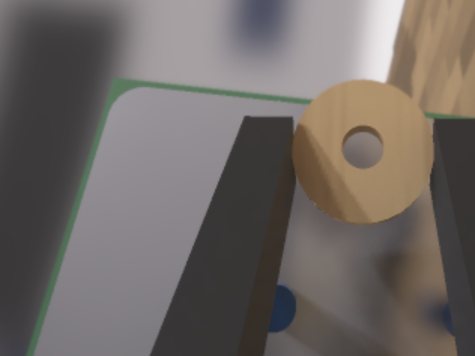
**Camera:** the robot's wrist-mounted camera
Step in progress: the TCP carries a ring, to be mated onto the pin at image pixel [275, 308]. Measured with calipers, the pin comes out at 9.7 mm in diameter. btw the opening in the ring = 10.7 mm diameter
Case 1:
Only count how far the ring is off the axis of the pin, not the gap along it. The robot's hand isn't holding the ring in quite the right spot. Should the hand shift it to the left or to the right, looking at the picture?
It should shift it to the left.

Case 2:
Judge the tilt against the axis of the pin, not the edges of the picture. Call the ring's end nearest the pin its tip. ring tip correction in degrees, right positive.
-7

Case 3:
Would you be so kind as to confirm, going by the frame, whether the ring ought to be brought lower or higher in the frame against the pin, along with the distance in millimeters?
Lower, 35.0 mm

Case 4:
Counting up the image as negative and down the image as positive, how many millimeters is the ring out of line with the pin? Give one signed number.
-35.0 mm

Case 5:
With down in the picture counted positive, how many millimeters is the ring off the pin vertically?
-35.0 mm
